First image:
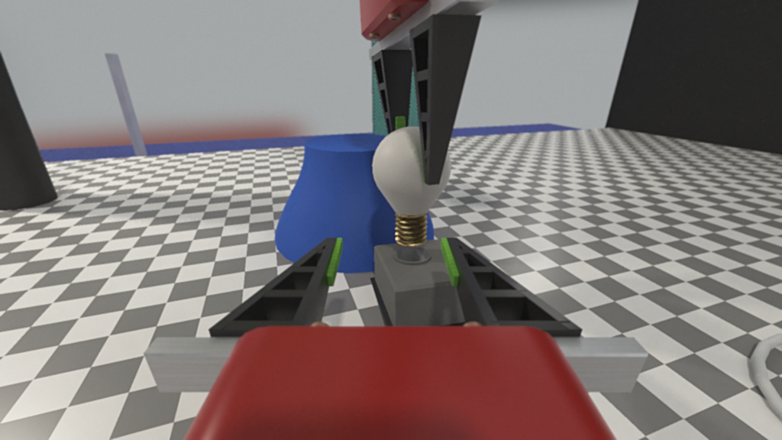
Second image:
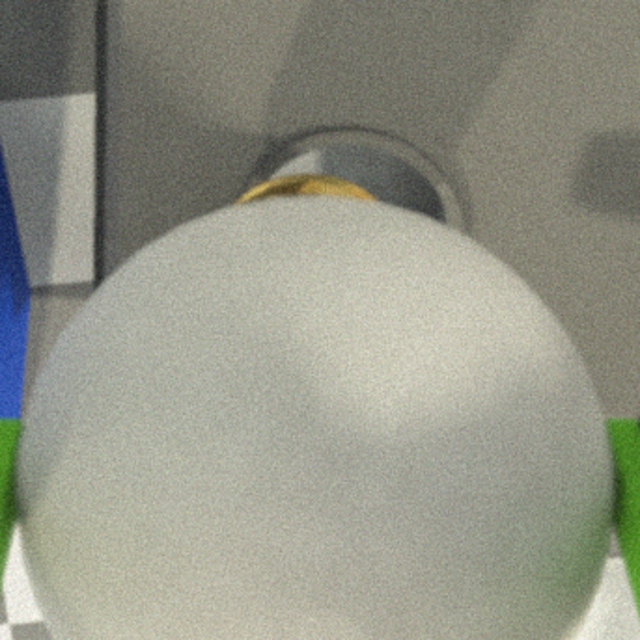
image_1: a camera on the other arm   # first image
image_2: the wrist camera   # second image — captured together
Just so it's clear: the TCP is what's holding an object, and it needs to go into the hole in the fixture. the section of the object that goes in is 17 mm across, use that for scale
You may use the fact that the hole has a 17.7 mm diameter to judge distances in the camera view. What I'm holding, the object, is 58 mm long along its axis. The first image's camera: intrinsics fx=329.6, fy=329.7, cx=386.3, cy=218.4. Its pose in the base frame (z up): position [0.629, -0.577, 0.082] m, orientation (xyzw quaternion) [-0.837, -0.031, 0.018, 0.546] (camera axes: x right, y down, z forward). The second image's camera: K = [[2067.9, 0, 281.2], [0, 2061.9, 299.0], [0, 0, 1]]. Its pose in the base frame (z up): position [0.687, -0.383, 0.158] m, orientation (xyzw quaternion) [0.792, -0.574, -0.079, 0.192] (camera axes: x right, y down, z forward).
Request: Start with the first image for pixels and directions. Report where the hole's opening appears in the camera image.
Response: (412, 254)
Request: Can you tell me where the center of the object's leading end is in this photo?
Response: (411, 241)
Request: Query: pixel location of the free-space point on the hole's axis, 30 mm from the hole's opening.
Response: (412, 199)
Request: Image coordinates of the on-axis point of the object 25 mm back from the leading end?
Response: (411, 195)
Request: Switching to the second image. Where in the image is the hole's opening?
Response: (347, 242)
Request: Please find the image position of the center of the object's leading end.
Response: (307, 264)
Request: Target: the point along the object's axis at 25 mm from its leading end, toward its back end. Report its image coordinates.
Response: (311, 395)
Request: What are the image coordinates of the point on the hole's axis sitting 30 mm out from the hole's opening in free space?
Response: (359, 395)
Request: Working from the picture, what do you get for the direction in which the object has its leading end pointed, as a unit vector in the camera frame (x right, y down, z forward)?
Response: [0.00, -0.39, 0.92]
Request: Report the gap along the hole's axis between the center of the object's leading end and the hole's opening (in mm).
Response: 6.2
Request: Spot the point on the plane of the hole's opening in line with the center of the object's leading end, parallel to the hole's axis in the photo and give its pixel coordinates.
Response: (306, 236)
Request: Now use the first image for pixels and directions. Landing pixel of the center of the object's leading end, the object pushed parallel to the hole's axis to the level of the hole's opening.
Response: (410, 251)
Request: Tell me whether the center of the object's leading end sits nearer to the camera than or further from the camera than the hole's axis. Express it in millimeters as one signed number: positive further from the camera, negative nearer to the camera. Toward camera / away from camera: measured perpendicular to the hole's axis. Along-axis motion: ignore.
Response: 3.5
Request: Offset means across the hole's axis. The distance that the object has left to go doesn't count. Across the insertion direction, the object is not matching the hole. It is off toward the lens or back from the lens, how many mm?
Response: Back from the lens, 3.5 mm.
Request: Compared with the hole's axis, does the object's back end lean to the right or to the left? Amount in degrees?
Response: 0°
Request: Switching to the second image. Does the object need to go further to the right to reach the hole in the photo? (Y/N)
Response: Y
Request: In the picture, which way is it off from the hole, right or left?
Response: left
